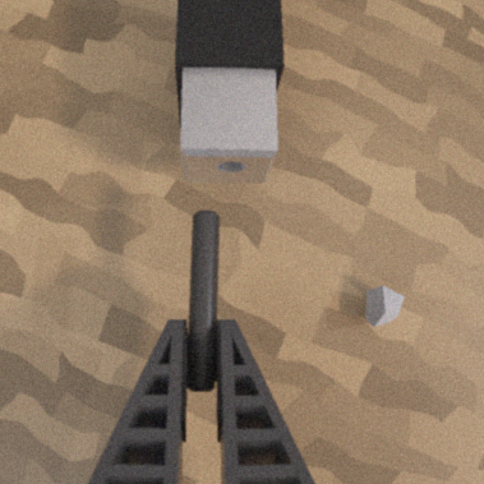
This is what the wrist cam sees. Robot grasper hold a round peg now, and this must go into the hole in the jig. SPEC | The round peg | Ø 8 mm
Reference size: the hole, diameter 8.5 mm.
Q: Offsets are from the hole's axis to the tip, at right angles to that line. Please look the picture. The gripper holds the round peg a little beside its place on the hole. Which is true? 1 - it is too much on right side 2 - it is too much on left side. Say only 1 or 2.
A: 2
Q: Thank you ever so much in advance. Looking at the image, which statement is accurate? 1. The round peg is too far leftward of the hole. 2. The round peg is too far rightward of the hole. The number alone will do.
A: 1
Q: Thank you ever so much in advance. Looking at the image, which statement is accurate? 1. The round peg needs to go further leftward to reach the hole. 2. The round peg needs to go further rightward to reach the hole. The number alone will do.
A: 2
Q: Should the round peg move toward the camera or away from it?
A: toward
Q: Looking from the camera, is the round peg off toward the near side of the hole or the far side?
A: Far side
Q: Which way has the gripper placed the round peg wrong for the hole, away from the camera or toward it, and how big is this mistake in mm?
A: Away from the camera, 9 mm.
